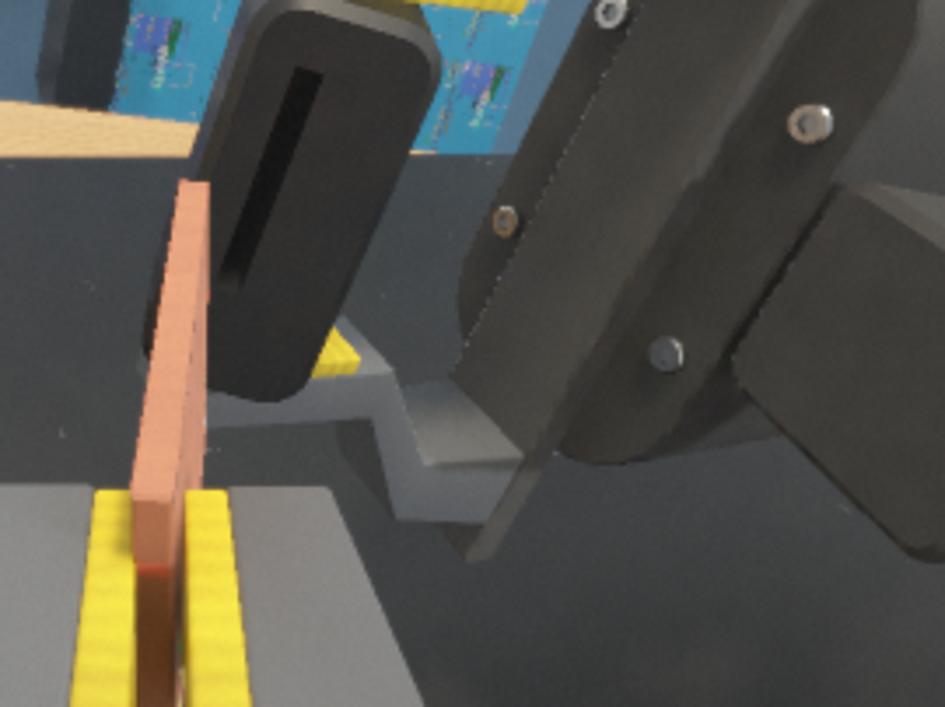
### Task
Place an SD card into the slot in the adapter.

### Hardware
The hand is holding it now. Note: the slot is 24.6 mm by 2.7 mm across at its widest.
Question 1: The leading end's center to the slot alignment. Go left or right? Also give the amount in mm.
Right, 6 mm

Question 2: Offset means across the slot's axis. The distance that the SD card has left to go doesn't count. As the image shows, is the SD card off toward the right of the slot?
No

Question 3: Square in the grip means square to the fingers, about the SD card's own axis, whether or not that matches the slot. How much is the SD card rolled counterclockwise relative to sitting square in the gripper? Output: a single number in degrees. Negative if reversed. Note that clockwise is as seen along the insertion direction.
1

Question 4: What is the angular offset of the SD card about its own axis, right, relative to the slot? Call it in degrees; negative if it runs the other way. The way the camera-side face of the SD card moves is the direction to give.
-17

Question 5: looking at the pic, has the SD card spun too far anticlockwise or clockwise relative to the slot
anticlockwise

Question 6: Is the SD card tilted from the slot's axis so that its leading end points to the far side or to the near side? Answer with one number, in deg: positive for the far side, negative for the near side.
-3

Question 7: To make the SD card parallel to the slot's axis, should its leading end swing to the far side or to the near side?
Far side

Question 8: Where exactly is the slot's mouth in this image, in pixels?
(265, 186)

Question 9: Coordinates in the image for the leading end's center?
(193, 314)

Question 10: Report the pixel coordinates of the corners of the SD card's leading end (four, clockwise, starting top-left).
(180, 179), (209, 180), (205, 432), (180, 431)

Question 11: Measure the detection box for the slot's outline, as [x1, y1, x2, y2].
[213, 65, 324, 294]

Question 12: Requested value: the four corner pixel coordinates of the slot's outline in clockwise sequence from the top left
(295, 65), (324, 74), (239, 294), (213, 287)

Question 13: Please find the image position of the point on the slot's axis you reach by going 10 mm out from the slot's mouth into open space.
(267, 237)

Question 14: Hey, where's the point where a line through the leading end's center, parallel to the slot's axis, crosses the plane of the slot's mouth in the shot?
(204, 189)

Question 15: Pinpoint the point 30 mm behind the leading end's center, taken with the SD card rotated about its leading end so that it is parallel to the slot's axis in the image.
(167, 616)

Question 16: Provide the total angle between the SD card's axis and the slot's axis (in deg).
3 degrees
